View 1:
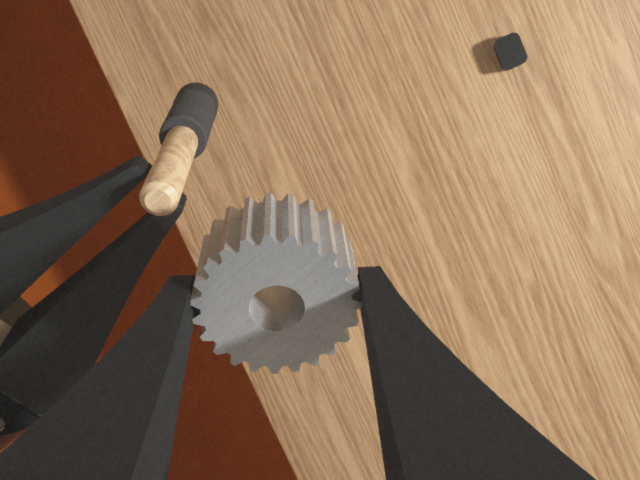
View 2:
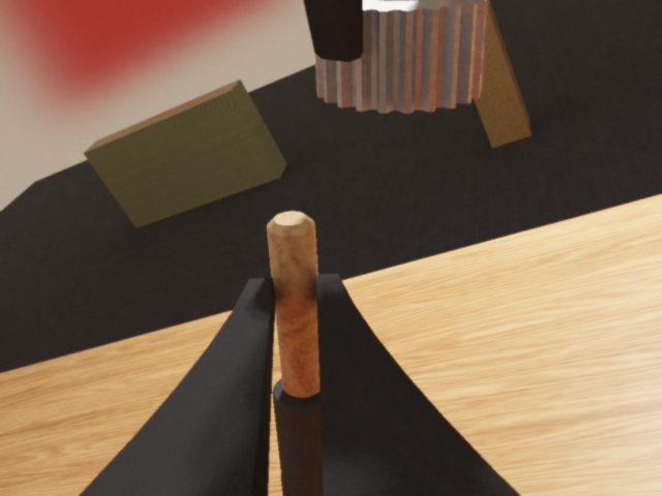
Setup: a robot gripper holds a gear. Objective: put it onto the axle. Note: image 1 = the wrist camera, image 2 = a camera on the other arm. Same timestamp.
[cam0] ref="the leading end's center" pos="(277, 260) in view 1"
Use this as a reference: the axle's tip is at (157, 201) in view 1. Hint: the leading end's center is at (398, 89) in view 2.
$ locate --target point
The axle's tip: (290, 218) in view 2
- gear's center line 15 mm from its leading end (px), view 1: (277, 297)
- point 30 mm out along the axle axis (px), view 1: (133, 263)
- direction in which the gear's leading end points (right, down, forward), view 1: [-0.07, -0.49, 0.87]
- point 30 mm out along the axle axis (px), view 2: (278, 72)
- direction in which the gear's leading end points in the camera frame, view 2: [0.03, 0.89, 0.46]
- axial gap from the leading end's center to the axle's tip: 21 mm
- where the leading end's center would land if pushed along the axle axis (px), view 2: (398, 177)
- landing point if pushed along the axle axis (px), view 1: (278, 220)
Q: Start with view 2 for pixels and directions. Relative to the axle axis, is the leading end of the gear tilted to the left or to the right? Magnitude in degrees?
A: left, 1°
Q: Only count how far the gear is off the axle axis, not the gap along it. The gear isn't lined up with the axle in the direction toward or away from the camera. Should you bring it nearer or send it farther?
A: Nearer
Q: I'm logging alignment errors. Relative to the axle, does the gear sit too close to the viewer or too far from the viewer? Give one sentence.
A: It sits too far from the viewer.
